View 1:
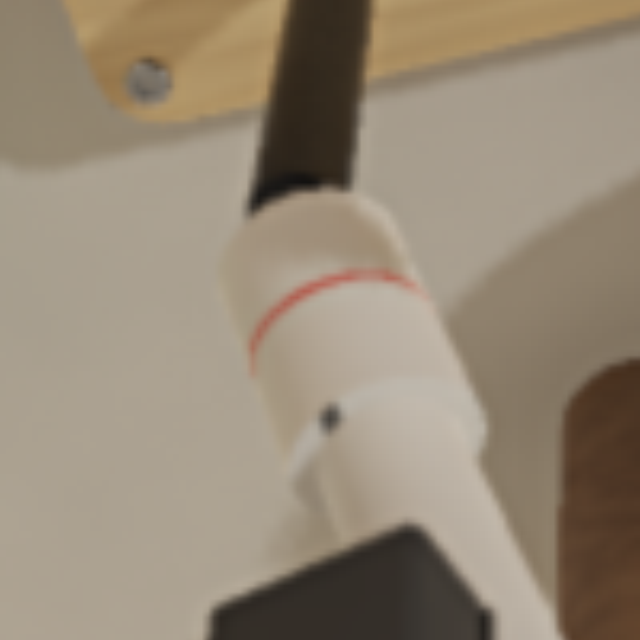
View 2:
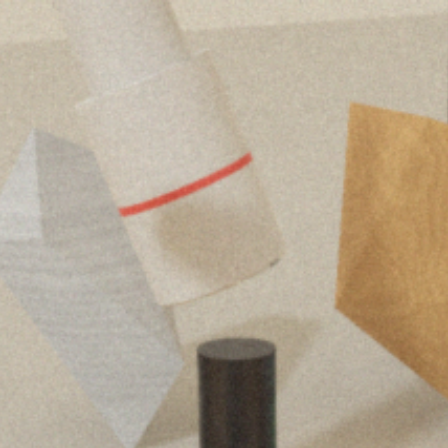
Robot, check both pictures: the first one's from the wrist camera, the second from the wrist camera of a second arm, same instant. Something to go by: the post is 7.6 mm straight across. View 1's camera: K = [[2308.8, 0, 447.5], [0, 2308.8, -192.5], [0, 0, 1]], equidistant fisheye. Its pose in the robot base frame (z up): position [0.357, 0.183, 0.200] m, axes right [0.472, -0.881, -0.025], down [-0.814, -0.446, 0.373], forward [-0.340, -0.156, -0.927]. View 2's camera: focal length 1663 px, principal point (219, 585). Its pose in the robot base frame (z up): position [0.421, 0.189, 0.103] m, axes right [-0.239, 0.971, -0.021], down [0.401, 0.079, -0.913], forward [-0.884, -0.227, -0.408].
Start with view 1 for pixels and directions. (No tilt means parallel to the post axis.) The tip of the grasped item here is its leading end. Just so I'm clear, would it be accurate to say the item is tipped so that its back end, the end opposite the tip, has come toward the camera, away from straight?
No

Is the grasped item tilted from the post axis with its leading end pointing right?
No

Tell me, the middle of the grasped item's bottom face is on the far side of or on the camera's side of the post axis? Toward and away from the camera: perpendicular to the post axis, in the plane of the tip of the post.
Camera's side

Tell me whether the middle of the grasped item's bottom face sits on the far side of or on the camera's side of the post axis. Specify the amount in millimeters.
Camera's side, 1.1 mm

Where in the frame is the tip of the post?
(296, 217)

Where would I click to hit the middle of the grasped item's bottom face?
(307, 260)

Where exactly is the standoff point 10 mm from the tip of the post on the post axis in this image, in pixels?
(285, 294)

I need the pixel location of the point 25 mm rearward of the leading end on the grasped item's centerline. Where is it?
(415, 516)

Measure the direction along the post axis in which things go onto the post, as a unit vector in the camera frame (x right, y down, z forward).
[0.02, -0.37, 0.93]

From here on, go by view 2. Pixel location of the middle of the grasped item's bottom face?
(223, 278)

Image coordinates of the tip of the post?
(236, 348)

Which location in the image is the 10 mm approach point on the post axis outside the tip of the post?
(234, 242)

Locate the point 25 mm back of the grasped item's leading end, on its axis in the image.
(115, 12)

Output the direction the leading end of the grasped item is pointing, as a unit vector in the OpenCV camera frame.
[0.38, 0.87, 0.32]

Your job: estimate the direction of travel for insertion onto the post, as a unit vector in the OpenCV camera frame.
[0.02, 0.91, 0.41]

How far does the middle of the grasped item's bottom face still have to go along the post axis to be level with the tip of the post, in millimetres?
7.0 mm

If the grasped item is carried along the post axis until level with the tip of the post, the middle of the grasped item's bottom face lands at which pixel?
(225, 351)

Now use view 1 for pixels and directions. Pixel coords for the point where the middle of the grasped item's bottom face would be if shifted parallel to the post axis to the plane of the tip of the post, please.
(315, 207)

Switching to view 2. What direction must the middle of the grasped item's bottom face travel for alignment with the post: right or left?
Right
